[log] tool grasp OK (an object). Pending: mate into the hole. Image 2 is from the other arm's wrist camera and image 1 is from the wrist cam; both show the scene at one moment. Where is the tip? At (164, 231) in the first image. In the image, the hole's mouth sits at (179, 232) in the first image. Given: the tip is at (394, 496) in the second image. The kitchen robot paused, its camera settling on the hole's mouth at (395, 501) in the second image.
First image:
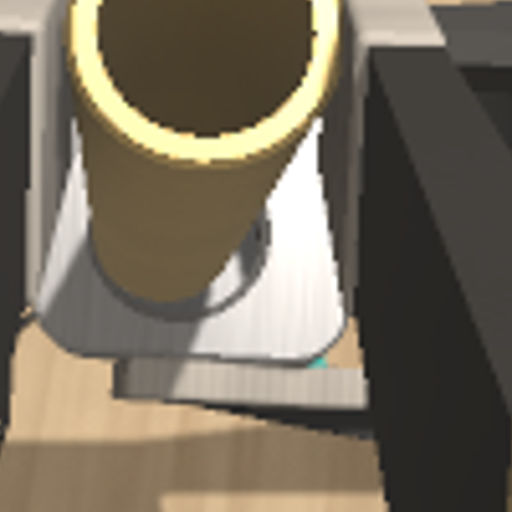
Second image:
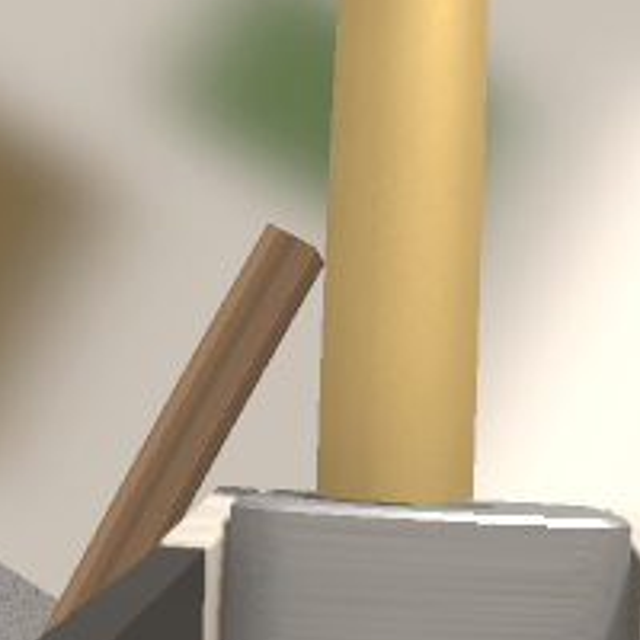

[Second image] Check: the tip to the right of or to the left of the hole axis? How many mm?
0.1 mm left
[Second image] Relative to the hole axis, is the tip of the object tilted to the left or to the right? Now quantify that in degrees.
1° right
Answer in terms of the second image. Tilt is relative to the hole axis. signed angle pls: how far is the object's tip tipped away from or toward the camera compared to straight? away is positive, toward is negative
+2°
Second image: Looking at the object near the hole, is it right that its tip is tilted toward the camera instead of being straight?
No
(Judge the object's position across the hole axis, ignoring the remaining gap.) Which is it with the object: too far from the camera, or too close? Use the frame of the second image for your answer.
Too far from the camera, 1.9 mm.
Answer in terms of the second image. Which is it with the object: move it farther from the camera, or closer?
Move it closer to the camera, 1.9 mm.
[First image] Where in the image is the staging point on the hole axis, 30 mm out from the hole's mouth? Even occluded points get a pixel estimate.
(178, 199)
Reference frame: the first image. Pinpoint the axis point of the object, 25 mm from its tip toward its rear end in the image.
(168, 210)
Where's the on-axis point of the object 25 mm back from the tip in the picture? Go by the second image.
(402, 278)
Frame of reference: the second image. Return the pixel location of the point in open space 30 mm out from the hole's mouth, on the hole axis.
(409, 238)
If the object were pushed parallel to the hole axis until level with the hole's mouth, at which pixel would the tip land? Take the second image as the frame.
(394, 500)
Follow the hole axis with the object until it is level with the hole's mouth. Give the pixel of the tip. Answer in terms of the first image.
(164, 232)
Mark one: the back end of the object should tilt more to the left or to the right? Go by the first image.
left
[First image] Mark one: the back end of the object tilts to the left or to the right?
right
